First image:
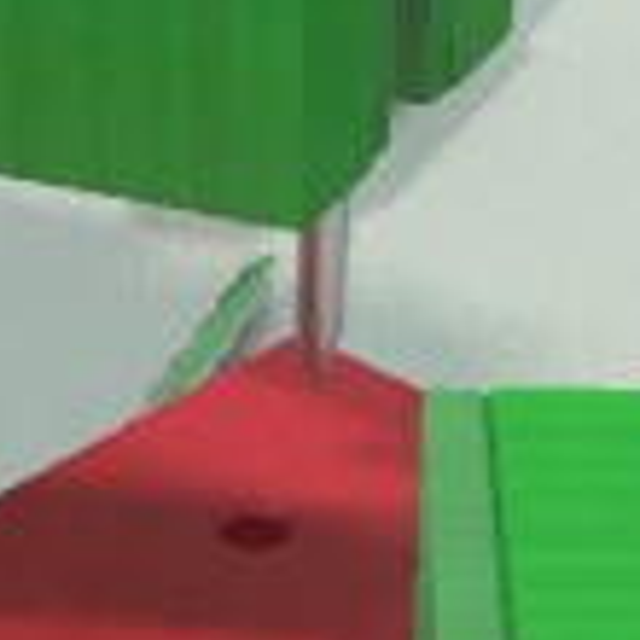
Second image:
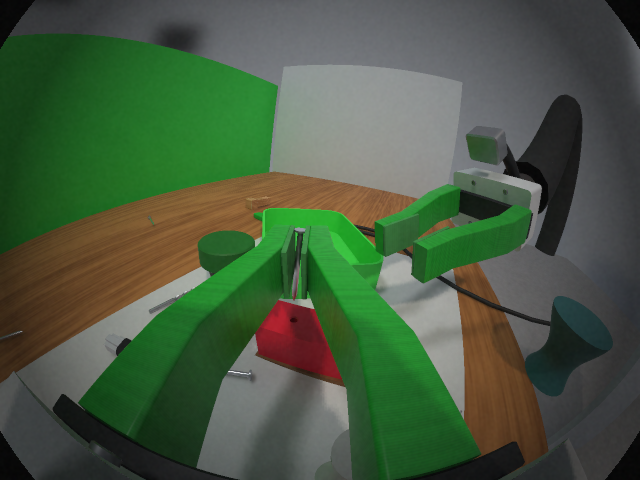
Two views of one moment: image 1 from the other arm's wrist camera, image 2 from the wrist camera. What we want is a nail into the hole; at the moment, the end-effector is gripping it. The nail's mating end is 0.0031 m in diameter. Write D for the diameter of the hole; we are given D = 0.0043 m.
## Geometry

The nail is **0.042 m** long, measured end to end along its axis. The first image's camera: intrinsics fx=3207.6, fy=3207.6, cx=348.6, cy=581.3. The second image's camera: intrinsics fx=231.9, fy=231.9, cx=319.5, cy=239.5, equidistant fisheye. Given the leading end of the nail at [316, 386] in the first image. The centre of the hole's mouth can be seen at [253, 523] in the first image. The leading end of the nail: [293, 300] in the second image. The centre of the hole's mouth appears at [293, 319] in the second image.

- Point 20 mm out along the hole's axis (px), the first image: [256, 238]
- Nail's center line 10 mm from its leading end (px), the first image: [323, 247]
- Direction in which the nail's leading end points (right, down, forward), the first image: [-0.05, 0.76, 0.65]
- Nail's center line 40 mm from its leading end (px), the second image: [300, 233]
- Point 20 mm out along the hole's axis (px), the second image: [293, 291]
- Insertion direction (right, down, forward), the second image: [-0.05, 0.93, 0.37]
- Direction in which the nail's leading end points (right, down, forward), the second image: [-0.13, 0.94, 0.31]
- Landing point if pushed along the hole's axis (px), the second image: [294, 315]
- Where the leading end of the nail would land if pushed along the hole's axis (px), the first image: [313, 538]
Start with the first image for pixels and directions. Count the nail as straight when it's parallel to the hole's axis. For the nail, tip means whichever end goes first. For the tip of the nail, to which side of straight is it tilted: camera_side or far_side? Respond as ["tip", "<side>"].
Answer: ["tip", "far_side"]
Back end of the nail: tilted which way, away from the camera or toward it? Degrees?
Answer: Toward the camera, 6°
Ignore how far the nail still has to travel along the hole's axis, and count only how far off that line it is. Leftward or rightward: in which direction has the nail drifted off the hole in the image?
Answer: Rightward
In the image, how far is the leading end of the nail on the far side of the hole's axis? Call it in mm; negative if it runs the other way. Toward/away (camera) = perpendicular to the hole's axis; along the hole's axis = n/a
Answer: -1.6
